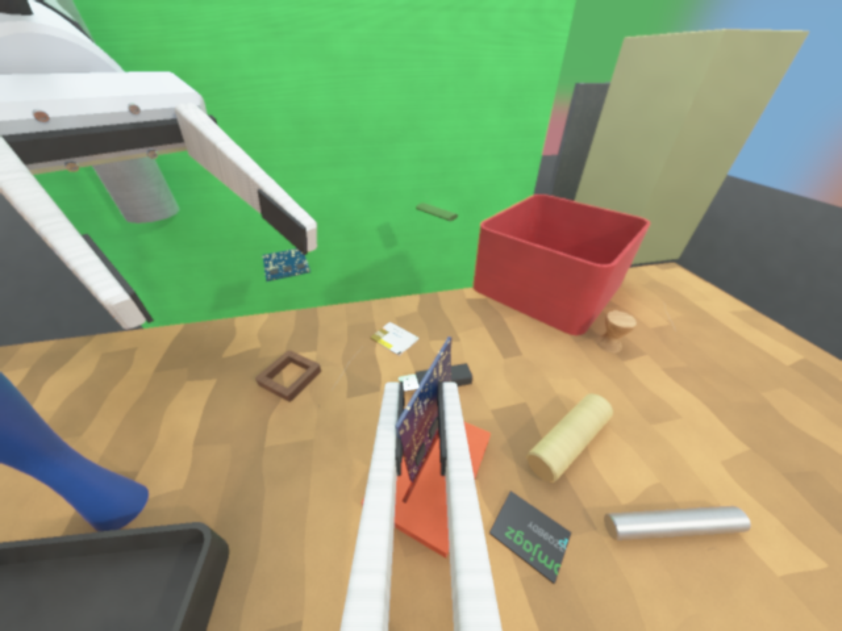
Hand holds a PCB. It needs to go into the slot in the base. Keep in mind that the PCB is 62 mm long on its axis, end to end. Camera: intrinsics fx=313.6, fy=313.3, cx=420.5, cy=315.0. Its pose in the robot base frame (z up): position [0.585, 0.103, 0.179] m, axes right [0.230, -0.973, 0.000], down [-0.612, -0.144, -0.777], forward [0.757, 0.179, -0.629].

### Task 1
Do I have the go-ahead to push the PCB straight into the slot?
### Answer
Not yet. Swing the PCB's tail end 3° right and 8° to the far side, pivoting on its bottom. Shift the PCB 3.8 mm left and 4.4 mm to the near side. Then guide it straight in.
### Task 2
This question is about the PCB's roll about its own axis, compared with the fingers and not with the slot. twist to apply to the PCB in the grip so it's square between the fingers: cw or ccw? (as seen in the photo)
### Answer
ccw
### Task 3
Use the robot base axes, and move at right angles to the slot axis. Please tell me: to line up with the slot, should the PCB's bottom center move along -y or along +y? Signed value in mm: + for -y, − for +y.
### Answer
-2.9
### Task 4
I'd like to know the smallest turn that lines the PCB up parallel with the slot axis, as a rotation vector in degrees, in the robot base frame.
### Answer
[2, 8, 0]
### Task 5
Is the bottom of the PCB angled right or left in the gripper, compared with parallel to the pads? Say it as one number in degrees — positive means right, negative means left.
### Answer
3
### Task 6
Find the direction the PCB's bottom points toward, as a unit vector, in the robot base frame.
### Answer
[0.14, -0.03, -0.99]
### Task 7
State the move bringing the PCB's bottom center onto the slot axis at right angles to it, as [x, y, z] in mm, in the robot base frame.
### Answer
[-5.0, 2.9, 0.0]
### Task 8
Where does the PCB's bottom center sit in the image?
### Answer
(431,440)
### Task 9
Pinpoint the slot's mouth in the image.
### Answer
(424,461)
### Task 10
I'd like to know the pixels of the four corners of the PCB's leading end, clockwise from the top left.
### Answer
(447,405), (450,406), (412,482), (410,480)
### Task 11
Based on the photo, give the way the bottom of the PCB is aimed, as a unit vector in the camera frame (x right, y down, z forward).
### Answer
[0.06, 0.69, 0.72]
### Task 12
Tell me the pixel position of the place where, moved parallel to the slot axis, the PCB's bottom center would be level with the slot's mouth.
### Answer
(431,454)
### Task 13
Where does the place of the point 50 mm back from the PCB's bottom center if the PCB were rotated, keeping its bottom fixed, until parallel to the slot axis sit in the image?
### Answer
(434,379)
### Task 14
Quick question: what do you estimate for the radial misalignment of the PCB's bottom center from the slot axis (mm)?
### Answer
5.8 mm
